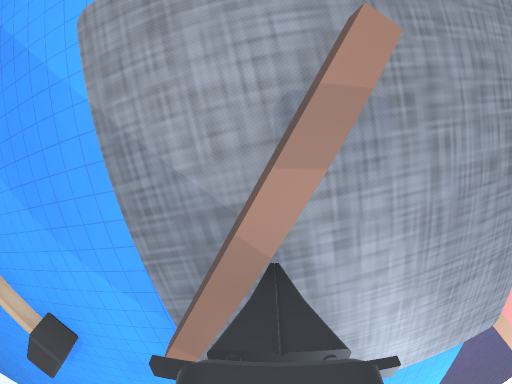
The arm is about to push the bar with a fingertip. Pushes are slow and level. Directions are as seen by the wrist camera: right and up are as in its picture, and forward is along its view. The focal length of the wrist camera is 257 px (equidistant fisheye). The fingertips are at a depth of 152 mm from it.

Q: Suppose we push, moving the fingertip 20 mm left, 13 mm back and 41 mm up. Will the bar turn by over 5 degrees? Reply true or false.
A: false
